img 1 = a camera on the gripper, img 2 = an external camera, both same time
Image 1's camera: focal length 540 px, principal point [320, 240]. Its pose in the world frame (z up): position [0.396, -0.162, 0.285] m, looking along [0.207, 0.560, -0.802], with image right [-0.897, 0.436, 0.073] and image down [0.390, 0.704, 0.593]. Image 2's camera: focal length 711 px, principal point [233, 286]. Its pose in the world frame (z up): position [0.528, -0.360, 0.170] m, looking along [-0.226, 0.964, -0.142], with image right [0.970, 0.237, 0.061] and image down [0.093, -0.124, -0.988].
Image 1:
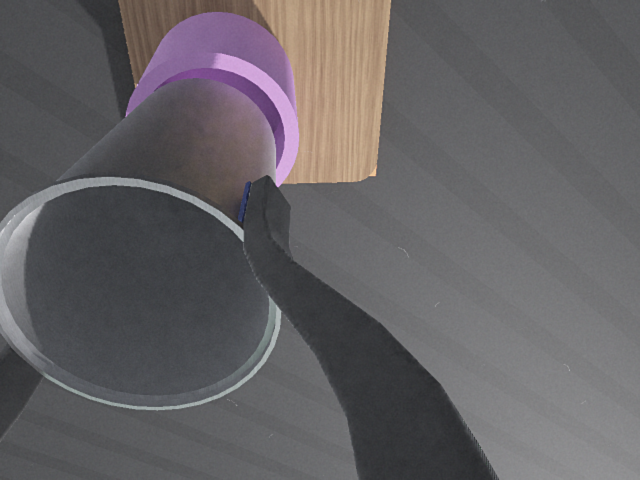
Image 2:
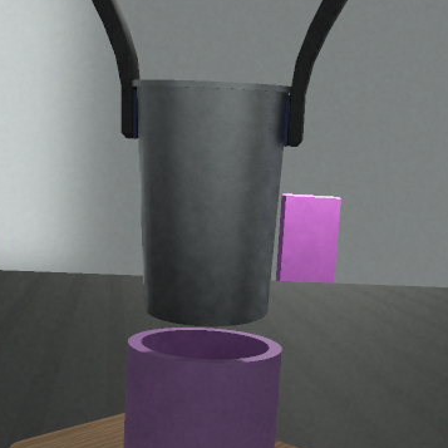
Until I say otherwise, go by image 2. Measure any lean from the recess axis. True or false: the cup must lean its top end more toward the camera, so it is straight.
False

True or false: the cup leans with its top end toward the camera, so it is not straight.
True

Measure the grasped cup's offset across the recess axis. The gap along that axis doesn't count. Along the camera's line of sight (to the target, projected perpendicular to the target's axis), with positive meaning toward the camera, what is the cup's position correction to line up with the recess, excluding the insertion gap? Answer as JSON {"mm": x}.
{"mm": -3.1}

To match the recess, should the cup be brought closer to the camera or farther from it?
Farther

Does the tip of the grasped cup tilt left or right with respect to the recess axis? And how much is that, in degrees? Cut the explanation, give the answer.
Right, 1.3°

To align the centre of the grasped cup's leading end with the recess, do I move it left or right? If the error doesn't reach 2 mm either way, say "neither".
neither

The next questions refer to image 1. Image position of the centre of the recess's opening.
[213, 138]

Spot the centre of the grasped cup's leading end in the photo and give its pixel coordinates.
[203, 150]

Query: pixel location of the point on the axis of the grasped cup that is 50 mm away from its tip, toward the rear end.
[171, 226]

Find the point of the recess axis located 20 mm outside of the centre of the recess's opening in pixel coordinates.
[208, 165]

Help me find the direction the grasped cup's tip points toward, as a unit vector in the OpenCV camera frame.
[-0.02, -0.52, 0.86]

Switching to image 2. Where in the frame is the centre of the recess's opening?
[205, 343]

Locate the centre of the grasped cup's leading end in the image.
[206, 308]

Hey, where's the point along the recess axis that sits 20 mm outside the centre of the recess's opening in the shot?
[208, 293]

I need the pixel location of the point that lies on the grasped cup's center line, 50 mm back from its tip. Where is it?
[210, 177]

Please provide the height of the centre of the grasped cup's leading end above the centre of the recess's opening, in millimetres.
14.6 mm

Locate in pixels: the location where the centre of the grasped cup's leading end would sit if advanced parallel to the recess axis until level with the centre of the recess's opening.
[204, 345]

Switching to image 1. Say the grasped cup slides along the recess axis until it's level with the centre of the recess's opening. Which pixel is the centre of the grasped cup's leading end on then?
[208, 131]

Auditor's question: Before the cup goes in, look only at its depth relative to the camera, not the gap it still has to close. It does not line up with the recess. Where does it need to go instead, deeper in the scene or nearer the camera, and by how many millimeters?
Deeper in the scene, 2.0 mm
